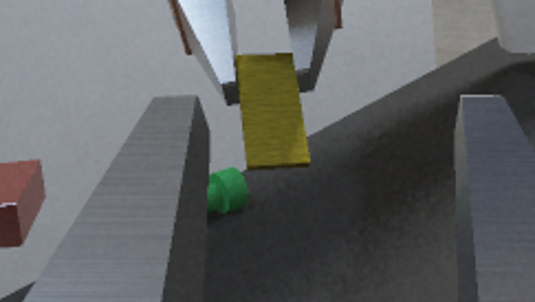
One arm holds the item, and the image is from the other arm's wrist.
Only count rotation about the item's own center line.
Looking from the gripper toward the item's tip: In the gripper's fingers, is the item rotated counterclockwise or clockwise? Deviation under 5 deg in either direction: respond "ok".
Counterclockwise
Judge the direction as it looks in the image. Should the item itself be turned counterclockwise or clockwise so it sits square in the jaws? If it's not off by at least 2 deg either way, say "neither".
Counterclockwise
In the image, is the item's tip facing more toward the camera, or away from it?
Toward
